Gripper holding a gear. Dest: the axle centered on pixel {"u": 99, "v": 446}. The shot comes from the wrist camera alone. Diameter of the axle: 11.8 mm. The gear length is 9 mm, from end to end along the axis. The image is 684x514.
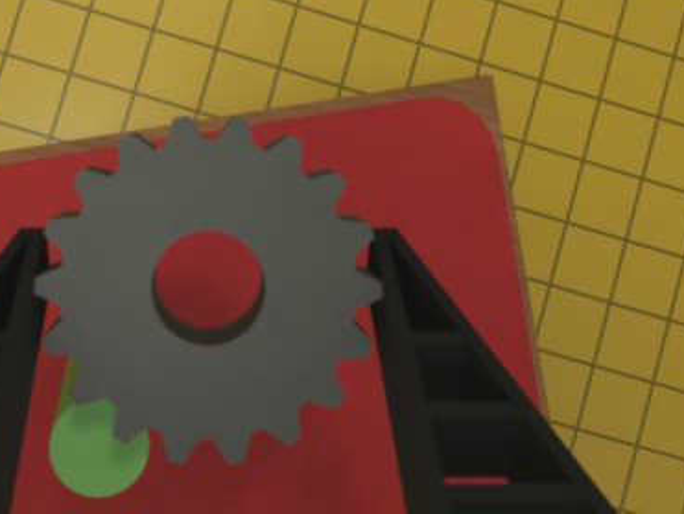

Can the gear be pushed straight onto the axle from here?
Not yet. Swing the gear's rear end 5° right, pivoting on its leading end. Shift the gear 12.7 mm left and 20.6 mm down in the image. Then push it straight on.

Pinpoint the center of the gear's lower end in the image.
[208, 274]

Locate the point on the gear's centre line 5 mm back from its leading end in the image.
[208, 281]

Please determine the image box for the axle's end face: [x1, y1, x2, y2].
[49, 396, 149, 497]

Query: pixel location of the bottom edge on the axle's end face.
[99, 497]

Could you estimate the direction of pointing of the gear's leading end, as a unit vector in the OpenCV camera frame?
[0.00, 0.06, 1.00]

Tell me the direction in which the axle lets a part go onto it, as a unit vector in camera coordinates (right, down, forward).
[-0.09, 0.05, 0.99]

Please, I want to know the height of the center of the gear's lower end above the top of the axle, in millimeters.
3.3 mm

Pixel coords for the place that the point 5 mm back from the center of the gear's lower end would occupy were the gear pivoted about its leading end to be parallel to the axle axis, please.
[212, 281]

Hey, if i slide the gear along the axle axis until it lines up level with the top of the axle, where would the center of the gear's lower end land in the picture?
[205, 270]
